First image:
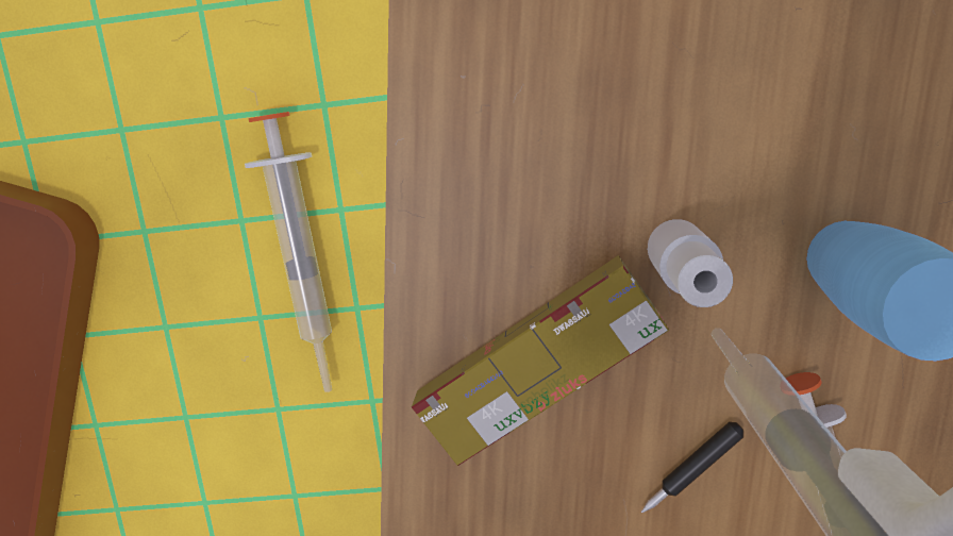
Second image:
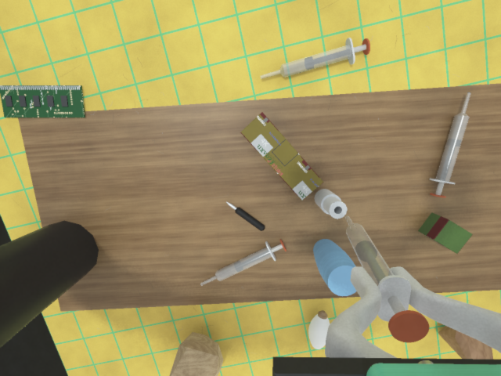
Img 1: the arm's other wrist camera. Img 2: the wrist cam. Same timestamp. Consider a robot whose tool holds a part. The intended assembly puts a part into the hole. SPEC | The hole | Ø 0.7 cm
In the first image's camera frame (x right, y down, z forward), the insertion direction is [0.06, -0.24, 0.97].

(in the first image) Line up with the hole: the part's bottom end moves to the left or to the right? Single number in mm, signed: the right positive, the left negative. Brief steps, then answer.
Tip at [716, 333], hole at [705, 281]
Gap along the axis ≈ 35.3 mm
Pushed straight in, it lands at [689, 294]
Its miss has a component of 15.5 px to the left
Scale that way ≈ 3.42 px/mm
Offset = 15.5 / 3.42 = 4.5 mm
Answer: 4.5
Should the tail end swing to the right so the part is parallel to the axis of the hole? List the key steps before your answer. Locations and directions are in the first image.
Tip at [716, 333]
50 mm back along its center line: [802, 446]
If it were straight, that would be at [778, 418]
The difference has a component of 28.3 px to the right
At about 5.35 px/mm, that's 28.3 / 5.35 = 5.3 mm
Its tail end leans asin(5.3 / 50) = 6° that way, so its tip points to the left
Answer: No
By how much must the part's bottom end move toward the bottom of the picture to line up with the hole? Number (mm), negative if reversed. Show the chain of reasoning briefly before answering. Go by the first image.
Tip at [716, 333], hole at [705, 281]
Gap along the axis ≈ 35.3 mm
Pushed straight in, it lands at [689, 294]
Its miss has a component of 13.2 px toward the bottom of the picture
Scale that way ≈ 3.25 px/mm
Offset = 13.2 / 3.25 = 4.1 mm
Answer: -4.1
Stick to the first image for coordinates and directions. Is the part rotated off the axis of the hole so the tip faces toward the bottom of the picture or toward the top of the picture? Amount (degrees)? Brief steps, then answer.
Tip at [716, 333]
50 mm back along its center line: [802, 446]
If it were straight, that would be at [778, 418]
The difference has a component of 29.6 px toward the bottom of the picture
At about 4.83 px/mm, that's 29.6 / 4.83 = 6.1 mm
Its tail end leans asin(6.1 / 50) = 7° that way, so its tip points toward the top of the picture
Answer: 7° up
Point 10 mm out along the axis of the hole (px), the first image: [713, 291]
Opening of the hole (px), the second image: [338, 210]
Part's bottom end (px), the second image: [347, 217]
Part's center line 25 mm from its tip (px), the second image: [356, 233]
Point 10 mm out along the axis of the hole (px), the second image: [341, 213]
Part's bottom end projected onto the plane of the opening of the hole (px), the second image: [333, 205]
